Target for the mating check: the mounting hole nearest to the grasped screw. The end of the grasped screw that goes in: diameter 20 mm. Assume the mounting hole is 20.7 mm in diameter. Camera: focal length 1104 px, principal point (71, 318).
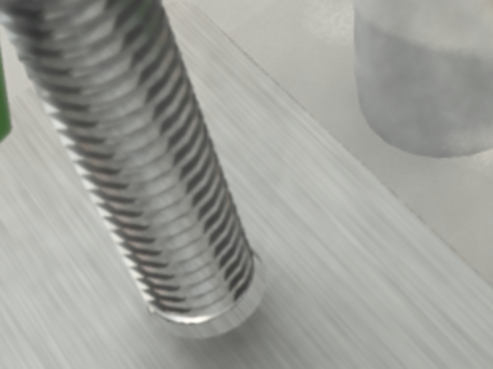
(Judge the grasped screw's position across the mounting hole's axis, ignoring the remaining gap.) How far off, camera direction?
1.4 mm too far from the camera.
